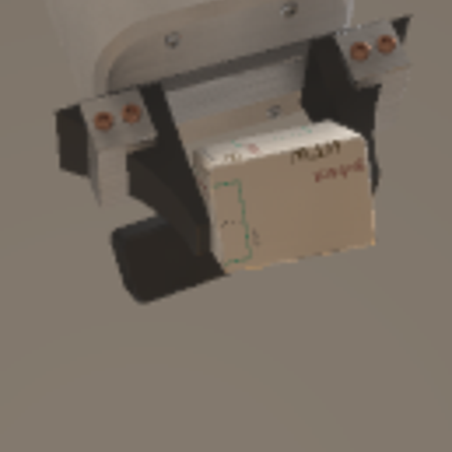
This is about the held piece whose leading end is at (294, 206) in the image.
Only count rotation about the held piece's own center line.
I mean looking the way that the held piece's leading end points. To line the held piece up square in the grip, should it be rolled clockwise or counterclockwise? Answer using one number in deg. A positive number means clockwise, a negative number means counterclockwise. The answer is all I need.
+3
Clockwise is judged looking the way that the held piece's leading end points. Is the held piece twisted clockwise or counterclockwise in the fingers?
Counterclockwise
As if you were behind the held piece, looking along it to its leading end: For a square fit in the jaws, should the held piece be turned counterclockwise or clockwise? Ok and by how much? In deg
Clockwise, 3°
